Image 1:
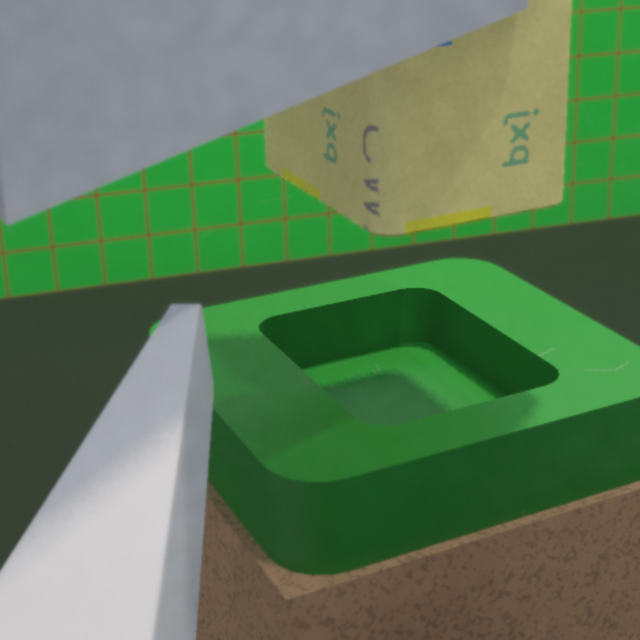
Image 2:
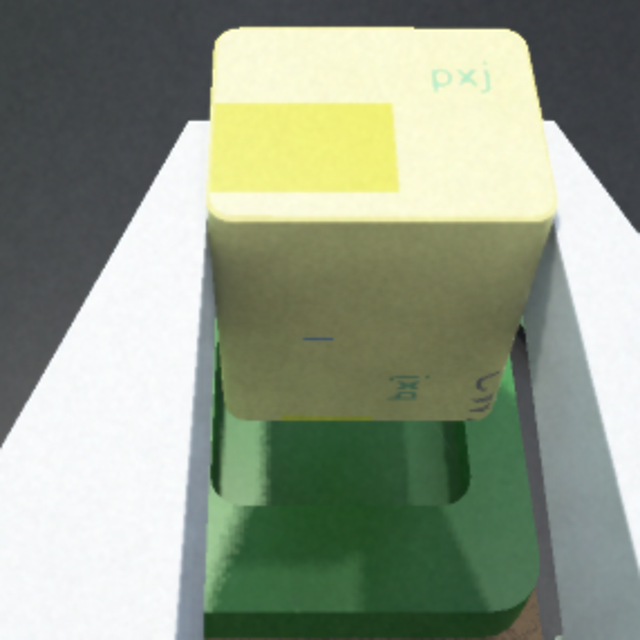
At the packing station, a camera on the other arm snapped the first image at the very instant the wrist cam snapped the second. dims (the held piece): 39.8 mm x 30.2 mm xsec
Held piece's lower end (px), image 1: (407, 183)
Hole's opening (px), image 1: (402, 348)
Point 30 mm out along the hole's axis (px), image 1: (401, 162)
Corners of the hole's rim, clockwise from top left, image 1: (248, 321), (426, 283), (573, 378), (370, 431)
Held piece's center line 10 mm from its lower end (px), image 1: (407, 117)
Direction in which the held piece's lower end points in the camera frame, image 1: [0.02, 0.93, 0.38]
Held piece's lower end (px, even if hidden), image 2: (355, 329)
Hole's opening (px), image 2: (338, 408)
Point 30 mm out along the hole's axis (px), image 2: (345, 321)
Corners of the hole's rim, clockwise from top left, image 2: (217, 322), (453, 322), (474, 505), (208, 505)
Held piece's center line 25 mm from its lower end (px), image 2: (364, 238)
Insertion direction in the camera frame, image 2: [0.00, 0.66, 0.76]
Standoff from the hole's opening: 27 mm
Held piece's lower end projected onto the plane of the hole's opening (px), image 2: (347, 408)
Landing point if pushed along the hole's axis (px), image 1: (407, 352)
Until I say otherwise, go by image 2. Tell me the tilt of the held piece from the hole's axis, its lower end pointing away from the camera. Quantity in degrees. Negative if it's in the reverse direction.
0
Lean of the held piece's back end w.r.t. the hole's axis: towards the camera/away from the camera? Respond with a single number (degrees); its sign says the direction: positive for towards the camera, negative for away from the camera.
0
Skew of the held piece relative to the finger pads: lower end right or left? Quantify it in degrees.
0°
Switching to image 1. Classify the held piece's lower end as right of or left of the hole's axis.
Right
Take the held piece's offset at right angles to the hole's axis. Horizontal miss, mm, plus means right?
1 mm
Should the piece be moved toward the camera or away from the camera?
away from the camera
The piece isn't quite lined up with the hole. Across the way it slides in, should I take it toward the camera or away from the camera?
away
